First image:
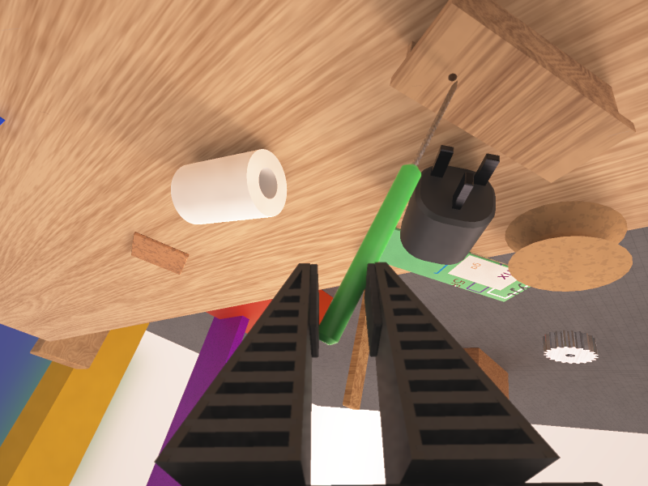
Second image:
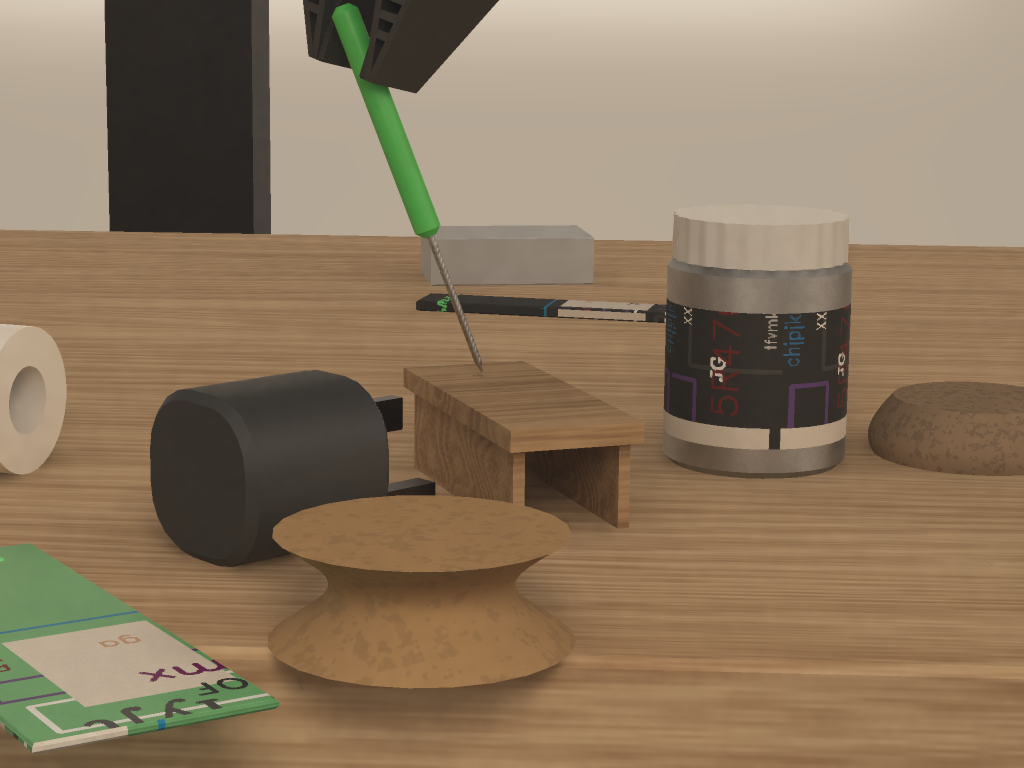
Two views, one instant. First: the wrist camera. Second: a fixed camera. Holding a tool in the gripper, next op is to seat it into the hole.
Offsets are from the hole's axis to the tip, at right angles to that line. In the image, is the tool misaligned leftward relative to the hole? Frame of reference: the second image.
No
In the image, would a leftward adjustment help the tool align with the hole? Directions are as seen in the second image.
Yes
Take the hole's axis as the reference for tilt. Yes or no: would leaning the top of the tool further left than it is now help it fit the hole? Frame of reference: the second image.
no
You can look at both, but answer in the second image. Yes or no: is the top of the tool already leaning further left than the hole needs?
yes
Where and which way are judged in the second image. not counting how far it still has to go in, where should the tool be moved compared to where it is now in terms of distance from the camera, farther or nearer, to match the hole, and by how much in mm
farther, 1.4 mm
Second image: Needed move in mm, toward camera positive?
-1.4 mm
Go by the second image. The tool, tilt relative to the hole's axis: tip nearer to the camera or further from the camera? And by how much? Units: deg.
1° nearer
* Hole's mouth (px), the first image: (452, 77)
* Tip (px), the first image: (457, 80)
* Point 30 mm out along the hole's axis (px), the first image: (448, 133)
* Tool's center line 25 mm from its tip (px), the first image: (429, 135)
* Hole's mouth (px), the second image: (477, 375)
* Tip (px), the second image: (482, 371)
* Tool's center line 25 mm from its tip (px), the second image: (448, 284)
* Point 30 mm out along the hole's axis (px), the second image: (478, 263)
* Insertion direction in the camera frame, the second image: [-0.01, 0.98, 0.19]
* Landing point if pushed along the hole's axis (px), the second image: (482, 376)
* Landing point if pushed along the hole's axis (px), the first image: (457, 78)
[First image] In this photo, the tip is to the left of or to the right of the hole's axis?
Right
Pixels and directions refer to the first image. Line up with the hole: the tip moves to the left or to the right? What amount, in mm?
1.7 mm left
